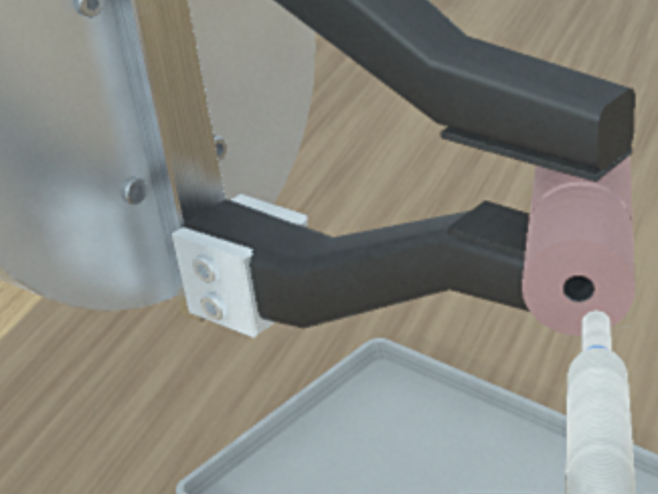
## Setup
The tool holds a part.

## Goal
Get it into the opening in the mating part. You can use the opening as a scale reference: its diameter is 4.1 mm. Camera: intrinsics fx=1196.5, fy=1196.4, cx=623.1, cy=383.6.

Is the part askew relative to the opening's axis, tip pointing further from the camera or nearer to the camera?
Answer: Further
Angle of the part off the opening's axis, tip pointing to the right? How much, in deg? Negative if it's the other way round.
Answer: -1
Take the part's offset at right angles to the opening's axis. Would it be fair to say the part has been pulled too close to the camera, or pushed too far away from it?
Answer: pulled
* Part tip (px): (596, 323)
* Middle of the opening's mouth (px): (578, 288)
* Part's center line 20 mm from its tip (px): (598, 404)
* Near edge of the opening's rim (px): (578, 275)
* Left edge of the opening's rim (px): (563, 288)
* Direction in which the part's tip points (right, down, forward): [-0.03, -0.50, 0.87]
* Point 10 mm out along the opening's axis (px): (577, 330)
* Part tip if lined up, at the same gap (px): (577, 328)
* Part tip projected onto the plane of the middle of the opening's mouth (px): (596, 283)
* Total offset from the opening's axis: 3 mm
